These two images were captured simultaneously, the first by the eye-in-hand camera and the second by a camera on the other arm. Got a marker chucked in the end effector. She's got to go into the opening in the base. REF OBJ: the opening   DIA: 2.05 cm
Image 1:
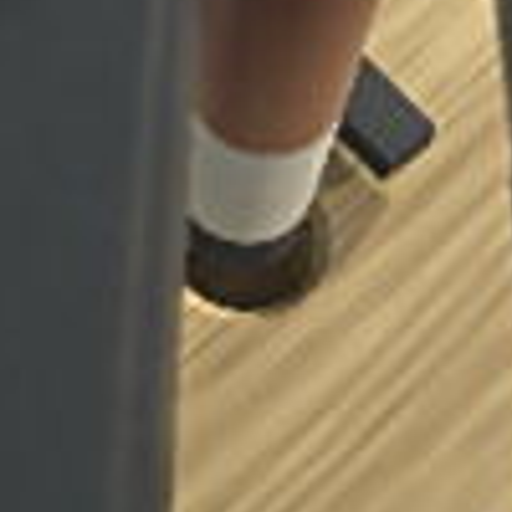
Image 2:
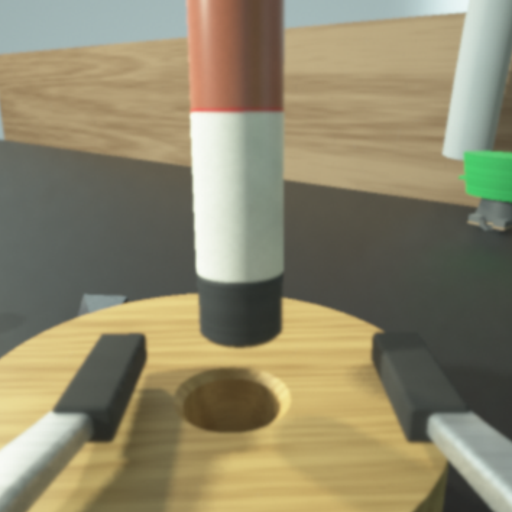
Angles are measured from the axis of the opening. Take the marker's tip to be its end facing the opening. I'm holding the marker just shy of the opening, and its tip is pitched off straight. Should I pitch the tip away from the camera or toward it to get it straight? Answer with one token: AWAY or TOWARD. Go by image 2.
AWAY
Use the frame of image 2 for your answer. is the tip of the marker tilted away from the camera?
no
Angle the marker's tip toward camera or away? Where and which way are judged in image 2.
away
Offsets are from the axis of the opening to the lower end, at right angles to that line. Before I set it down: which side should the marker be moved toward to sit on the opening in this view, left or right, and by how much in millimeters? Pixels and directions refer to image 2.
Left, 2 millimeters
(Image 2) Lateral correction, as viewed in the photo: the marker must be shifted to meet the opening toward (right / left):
Left
